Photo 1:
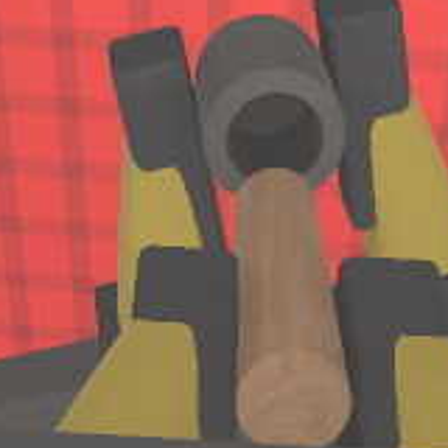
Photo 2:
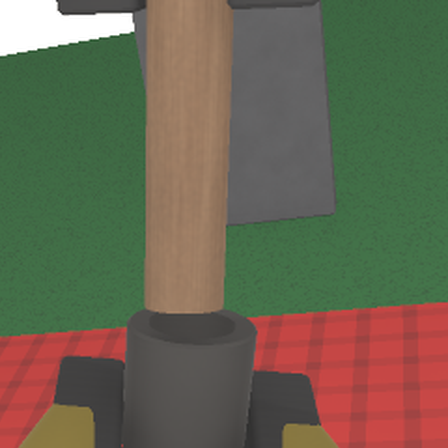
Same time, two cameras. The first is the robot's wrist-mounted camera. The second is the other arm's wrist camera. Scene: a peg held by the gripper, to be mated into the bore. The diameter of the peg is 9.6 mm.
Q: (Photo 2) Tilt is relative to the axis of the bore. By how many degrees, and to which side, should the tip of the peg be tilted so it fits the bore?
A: 3° to the left
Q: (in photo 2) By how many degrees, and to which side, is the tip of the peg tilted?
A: 3° to the right
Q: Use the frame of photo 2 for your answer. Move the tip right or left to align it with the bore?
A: Right
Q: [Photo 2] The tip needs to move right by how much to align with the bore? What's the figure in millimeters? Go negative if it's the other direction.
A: 1
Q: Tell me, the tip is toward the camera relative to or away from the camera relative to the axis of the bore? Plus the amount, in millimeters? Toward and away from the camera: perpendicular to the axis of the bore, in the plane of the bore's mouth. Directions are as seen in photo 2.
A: Toward, 7 mm
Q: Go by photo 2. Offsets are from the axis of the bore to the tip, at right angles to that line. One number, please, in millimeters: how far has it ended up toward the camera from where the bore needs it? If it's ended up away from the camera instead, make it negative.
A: +7 mm
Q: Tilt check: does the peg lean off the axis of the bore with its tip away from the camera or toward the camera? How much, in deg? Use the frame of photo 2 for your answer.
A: Toward, 8°
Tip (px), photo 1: (274, 207)
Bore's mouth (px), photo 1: (274, 139)
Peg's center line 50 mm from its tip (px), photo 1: (290, 372)
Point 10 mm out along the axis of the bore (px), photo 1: (283, 171)
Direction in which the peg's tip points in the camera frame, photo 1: [0.07, -0.43, 0.90]
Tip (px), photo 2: (183, 306)
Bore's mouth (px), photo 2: (192, 323)
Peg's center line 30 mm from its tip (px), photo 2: (189, 38)
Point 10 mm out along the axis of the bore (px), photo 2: (198, 247)
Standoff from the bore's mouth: 4 mm
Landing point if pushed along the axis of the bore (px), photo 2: (181, 340)
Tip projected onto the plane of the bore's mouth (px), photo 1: (271, 192)
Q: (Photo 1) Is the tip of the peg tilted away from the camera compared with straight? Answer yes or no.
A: yes
